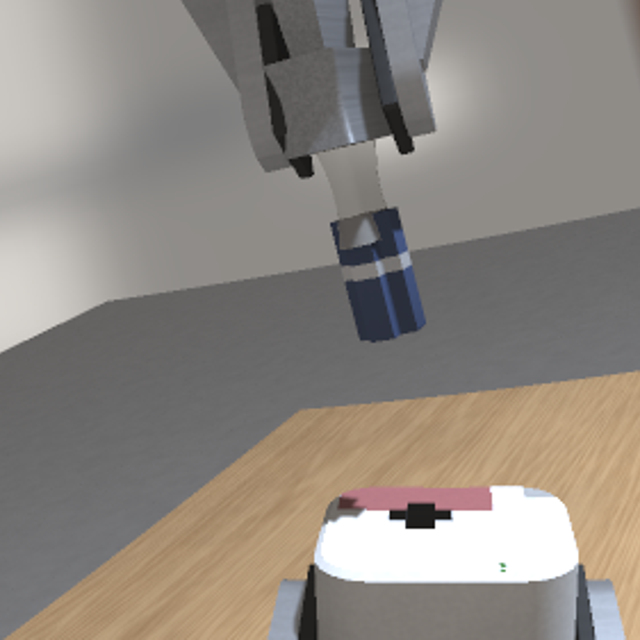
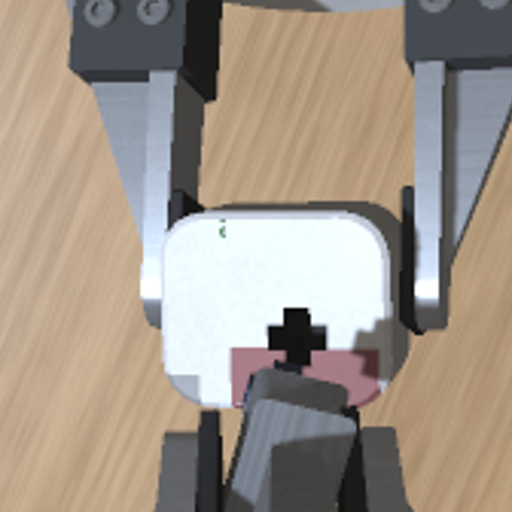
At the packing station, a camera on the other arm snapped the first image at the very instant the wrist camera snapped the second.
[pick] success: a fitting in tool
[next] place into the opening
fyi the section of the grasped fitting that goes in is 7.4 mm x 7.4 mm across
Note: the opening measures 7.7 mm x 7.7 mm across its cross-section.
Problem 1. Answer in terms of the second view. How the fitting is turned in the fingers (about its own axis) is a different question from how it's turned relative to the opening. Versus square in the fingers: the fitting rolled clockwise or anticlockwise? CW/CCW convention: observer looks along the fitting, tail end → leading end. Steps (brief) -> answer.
Across its leading end, its midline runs from (246, 384) to (312, 400)
Square in the fingers, that would run from (245, 393) to (314, 392)
So it's rolled about 16° clockwise
=> clockwise
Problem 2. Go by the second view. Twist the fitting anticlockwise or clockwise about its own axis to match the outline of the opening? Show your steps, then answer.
Across its leading end, its midline runs from (246, 384) to (312, 400)
Matched to the opening, that would run from (245, 394) to (314, 391)
So it's rolled about 17° clockwise
=> anticlockwise
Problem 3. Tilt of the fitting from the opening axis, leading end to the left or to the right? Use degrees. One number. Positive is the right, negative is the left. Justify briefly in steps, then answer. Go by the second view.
Leading end at (279, 392)
30 mm back along its center line: (282, 483)
If it were straight, that would be at (201, 462)
The difference has a component of 78.8 px to the right
At about 10.94 px/mm, that's 78.8 / 10.94 = 7.2 mm
Its tail end leans asin(7.2 / 30) = 14° that way, so its leading end points to the left
=> -14
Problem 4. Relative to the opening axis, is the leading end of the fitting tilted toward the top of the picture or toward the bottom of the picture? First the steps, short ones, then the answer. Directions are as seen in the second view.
Leading end at (279, 392)
30 mm back along its center line: (282, 483)
If it were straight, that would be at (201, 462)
The difference has a component of 18.8 px toward the bottom of the picture
At about 10.44 px/mm, that's 18.8 / 10.44 = 1.8 mm
Its tail end leans asin(1.8 / 30) = 3° that way, so its leading end points toward the top of the picture
=> up
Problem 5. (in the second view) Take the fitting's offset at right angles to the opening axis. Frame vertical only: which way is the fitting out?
Toward the bottom
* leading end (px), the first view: (393, 333)
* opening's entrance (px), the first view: (420, 515)
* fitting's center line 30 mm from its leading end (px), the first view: (331, 85)
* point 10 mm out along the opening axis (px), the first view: (420, 439)
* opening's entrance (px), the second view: (297, 337)
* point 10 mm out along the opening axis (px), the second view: (278, 352)
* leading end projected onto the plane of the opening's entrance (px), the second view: (322, 354)
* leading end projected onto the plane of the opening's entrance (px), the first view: (395, 507)
